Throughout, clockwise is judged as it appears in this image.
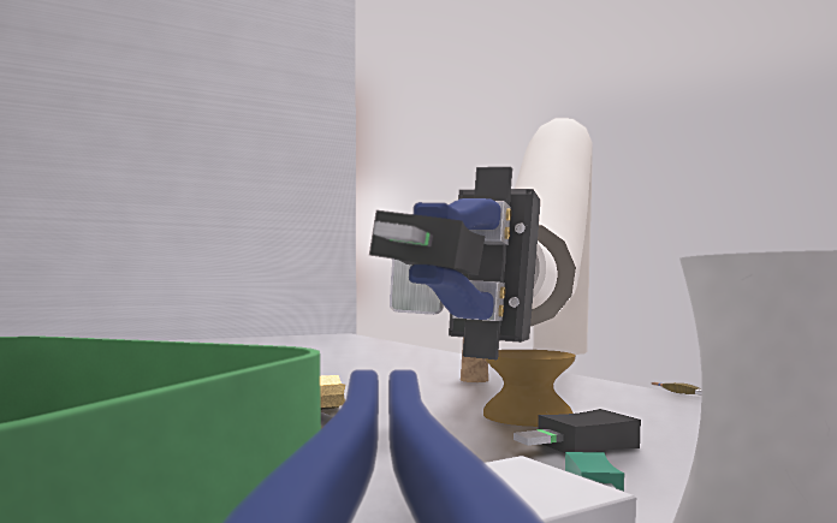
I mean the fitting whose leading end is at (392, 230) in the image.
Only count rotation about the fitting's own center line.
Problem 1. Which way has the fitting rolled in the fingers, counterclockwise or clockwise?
Clockwise
